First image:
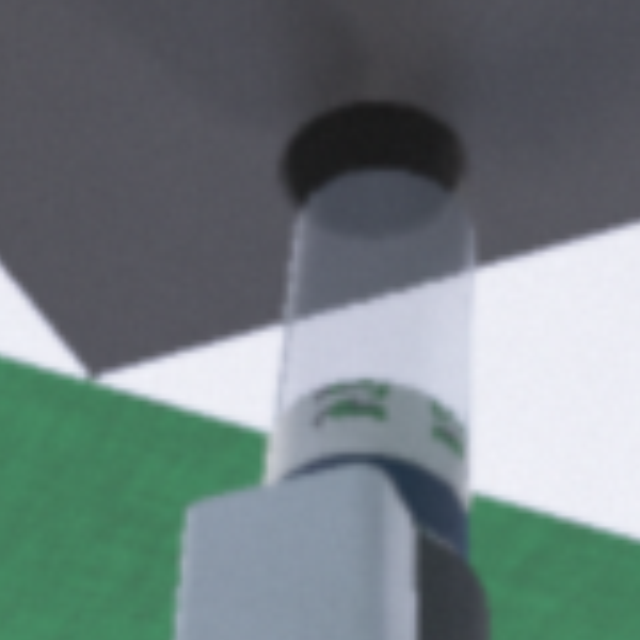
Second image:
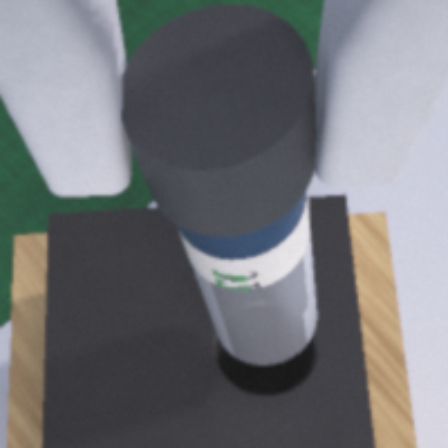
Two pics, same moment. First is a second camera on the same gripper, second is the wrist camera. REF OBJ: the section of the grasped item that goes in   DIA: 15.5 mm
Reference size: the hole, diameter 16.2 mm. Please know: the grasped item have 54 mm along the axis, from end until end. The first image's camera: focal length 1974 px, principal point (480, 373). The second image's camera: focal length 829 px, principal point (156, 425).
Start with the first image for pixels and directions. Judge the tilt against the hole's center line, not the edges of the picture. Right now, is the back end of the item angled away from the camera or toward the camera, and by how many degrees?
Toward the camera, 7 degrees
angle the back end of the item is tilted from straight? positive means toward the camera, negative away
+7°
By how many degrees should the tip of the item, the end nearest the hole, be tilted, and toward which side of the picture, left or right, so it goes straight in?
4° to the left
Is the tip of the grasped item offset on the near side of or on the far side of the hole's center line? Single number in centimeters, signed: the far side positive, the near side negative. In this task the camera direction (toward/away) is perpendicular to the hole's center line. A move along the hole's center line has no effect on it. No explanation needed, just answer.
-0.04
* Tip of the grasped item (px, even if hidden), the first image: (385, 233)
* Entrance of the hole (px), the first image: (374, 172)
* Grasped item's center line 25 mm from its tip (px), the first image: (371, 438)
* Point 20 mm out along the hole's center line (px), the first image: (381, 340)
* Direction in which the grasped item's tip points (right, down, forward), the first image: [0.01, -0.69, 0.73]
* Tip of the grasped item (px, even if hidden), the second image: (266, 320)
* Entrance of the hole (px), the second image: (265, 347)
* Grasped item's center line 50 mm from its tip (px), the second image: (219, 112)
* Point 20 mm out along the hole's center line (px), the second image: (270, 287)
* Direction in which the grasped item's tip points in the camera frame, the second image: [0.21, 0.29, 0.93]
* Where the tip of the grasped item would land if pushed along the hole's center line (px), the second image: (263, 342)
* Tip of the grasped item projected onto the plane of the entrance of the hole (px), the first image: (382, 168)
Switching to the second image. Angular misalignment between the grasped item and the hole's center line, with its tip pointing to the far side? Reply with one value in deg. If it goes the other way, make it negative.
3
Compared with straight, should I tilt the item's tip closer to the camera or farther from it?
Closer to the camera.
